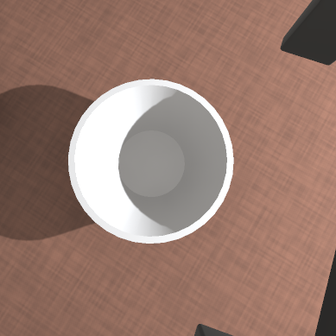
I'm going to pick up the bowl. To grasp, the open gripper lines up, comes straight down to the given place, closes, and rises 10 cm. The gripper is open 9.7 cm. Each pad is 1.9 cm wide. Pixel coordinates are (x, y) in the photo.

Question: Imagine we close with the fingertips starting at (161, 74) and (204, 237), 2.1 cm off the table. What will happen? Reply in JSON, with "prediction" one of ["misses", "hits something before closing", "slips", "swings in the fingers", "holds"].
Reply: {"prediction": "holds"}
